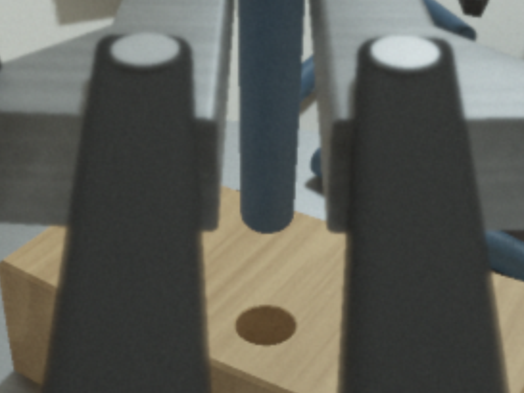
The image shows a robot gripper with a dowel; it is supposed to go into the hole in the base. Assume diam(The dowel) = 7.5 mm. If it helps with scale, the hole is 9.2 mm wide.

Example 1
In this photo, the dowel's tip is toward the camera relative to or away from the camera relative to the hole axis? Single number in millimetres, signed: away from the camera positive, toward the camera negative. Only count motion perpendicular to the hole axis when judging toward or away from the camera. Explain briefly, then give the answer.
Lower end at [267, 214], hole at [265, 324]
Gap along the axis ≈ 21.6 mm
Pushed straight in, it lands at [265, 328]
Its miss has a component of 4.0 px toward the camera
Scale that way ≈ 4.24 px/mm
Offset = 4.0 / 4.24 = 0.9 mm
Answer: -0.9
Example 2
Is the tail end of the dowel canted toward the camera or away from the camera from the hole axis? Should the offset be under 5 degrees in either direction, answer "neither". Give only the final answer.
toward
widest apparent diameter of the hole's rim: 61 px
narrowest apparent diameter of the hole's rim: 38 px
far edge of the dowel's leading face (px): [267, 195]
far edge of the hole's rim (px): [265, 305]
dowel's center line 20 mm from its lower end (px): [269, 124]
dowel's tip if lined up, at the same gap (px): [267, 210]
